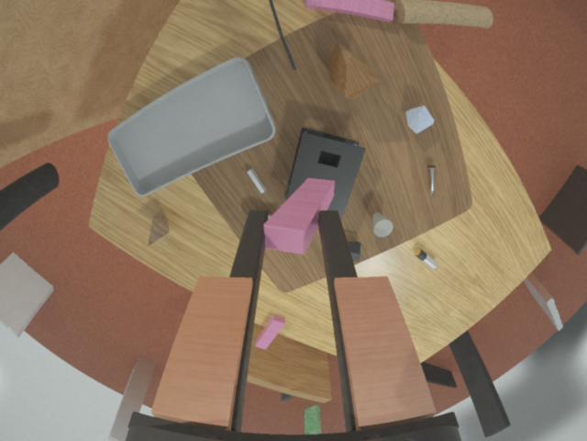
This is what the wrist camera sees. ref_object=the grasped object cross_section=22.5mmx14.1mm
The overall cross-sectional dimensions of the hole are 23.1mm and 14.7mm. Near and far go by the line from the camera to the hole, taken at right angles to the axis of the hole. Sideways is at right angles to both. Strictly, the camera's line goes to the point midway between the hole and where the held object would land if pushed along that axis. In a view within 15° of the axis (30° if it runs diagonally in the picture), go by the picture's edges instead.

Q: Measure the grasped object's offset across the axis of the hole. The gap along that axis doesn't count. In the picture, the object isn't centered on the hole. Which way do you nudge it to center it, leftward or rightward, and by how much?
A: Rightward, 16.2 mm
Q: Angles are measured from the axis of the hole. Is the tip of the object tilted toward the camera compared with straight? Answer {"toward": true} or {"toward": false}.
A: {"toward": false}
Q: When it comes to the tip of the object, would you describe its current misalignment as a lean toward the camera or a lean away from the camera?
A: Away
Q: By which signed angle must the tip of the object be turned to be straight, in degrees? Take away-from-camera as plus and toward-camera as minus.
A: -11°
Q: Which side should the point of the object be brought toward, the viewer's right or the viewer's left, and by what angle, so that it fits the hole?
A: The viewer's left, 14°
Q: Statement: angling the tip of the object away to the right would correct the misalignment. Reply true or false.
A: false
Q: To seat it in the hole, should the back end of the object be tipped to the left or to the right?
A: right
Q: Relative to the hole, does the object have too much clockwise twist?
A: No.
